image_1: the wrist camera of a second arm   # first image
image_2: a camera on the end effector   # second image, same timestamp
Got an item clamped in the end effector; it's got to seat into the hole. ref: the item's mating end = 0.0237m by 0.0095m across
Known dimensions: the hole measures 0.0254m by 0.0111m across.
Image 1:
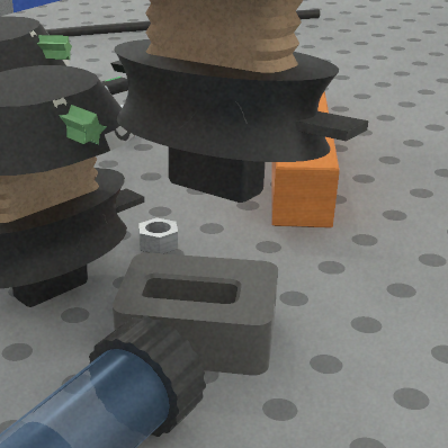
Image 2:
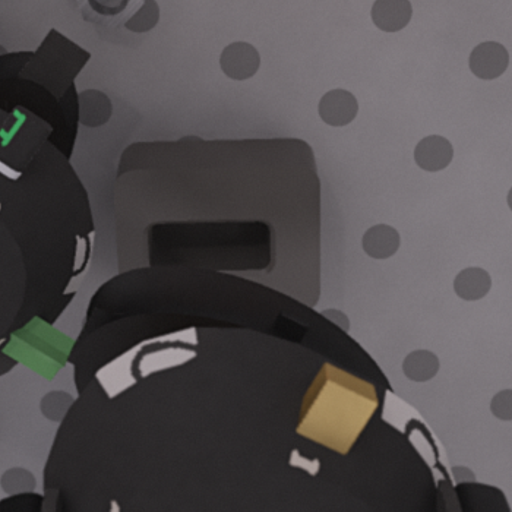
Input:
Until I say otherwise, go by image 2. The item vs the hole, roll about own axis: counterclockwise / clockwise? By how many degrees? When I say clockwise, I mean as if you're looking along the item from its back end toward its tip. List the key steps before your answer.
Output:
Across its tip, its midline runs from (187, 304) to (297, 357)
Matched to the hole, that would run from (180, 332) to (304, 329)
So it's rolled about 29° clockwise
So: 29 degrees clockwise
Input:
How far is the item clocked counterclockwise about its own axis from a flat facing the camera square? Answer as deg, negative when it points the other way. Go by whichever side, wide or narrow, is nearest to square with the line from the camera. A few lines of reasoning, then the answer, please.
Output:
Across its tip, its midline runs from (187, 304) to (297, 357)
Square to the camera, that would run from (180, 333) to (304, 328)
So it's rolled about 31° clockwise
So: -31
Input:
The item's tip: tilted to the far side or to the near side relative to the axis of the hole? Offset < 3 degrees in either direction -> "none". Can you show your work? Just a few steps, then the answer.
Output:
If it were straight, the item would be seen about 30° from end-on
It's seen about 28° from end-on
Its back end leans 30 - 28 = 2° to the near side, so its tip points to the far side
So: none
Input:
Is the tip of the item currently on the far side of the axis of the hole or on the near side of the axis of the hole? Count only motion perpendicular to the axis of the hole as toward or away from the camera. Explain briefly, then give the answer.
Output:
Image 2: tip at (242, 331), hole at (209, 249)
Image 1: tip at (214, 187), hole at (189, 288)
Let g be the gap along the axis, d the offset away from image 2's camera, and s the offset to the right in image 2
s ≈ 6.3 mm
In image 2 it looks 14.7 mm out along the axis: 0.44 g + 0.9 d - 0.03 s = 14.7
In image 1 it looks 25.0 mm out along the axis: 0.85 g - 0.51 d - 0.08 s = 25.0
Solving: g = 30.9 mm, d = 1.4 mm
So: Far side
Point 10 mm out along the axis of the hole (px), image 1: (190, 255)
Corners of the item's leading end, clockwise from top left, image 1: (167, 182), (190, 172), (263, 192), (241, 203)
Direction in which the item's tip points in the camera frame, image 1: [0.03, 0.86, 0.51]
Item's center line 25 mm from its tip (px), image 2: (245, 405)
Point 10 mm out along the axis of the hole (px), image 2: (209, 271)
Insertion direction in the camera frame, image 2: [-0.01, -0.31, 0.95]
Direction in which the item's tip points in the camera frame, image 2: [0.00, -0.27, 0.96]
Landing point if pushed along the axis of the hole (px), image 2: (239, 254)
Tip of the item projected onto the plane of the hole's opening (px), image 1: (212, 292)
